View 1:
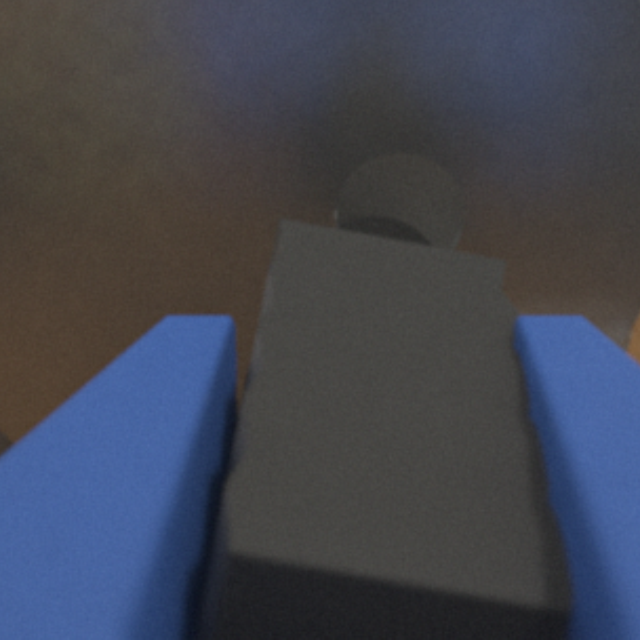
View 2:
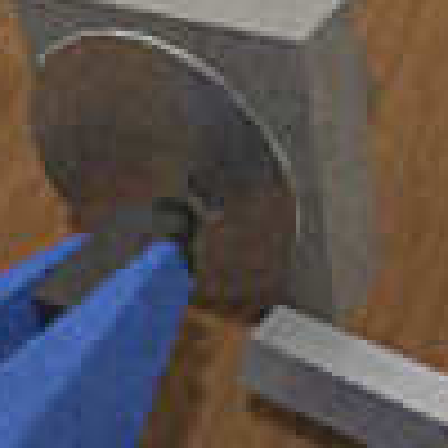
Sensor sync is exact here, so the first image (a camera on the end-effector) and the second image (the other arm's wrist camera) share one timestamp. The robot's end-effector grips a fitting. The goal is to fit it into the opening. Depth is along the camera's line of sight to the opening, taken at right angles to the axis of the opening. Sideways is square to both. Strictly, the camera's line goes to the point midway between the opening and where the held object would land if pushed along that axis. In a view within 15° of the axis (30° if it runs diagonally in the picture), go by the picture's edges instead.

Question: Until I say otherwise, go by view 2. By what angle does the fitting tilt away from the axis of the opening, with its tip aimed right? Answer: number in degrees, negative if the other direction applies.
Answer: 0

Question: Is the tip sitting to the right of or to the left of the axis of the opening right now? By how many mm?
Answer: 0.0 mm

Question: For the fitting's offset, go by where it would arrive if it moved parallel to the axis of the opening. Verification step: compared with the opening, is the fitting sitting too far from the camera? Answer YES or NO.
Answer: YES

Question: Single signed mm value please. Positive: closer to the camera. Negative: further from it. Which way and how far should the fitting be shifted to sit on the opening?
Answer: 2.7

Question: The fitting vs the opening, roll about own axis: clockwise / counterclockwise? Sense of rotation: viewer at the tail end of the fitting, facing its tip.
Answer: Counterclockwise
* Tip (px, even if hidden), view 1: (374,277)
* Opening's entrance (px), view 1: (400,215)
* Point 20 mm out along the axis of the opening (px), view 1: (407,357)
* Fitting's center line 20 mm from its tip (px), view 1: (374,457)
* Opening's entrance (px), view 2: (203,190)
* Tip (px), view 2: (178,216)
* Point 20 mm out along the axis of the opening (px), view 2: (147,249)
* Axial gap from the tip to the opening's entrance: 7.2 mm
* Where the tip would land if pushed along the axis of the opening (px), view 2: (197,196)
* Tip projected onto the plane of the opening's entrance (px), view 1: (374,233)

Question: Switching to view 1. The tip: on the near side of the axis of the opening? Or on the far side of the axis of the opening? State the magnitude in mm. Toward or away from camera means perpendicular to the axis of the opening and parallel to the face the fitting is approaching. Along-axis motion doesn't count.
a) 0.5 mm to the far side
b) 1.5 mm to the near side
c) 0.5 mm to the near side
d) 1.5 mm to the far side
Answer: d

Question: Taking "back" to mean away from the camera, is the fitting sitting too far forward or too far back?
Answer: too far back
